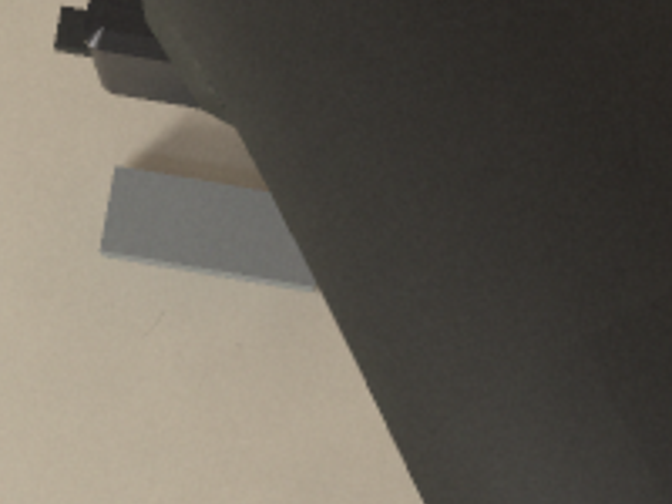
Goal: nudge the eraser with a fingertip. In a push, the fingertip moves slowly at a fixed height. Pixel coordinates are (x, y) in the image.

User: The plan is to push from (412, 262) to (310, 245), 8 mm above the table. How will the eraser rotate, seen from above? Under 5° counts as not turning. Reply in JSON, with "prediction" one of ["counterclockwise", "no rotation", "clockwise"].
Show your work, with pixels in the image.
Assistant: In the image, it goes mostly left.
The center of mass is at (215, 229).
The push's line passes through the center of mass.
Pushing left, through the center of mass, slides it with almost no turn.
Answer: {"prediction": "no rotation"}
